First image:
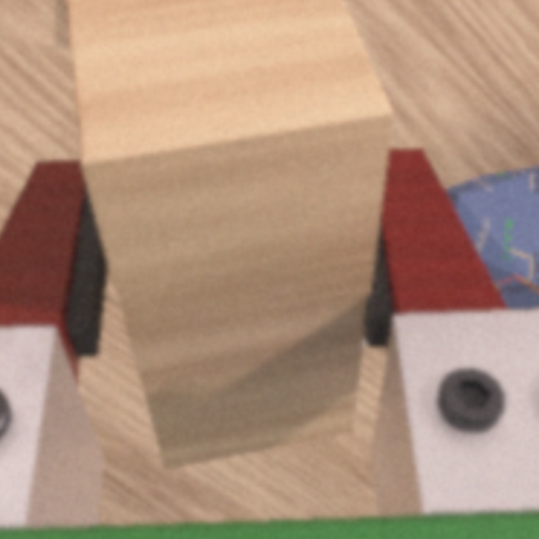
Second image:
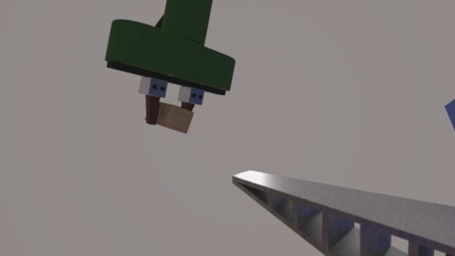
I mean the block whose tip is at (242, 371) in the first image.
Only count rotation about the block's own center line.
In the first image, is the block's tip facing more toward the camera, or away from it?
away
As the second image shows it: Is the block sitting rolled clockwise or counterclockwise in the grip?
clockwise
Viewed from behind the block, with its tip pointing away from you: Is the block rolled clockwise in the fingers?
no
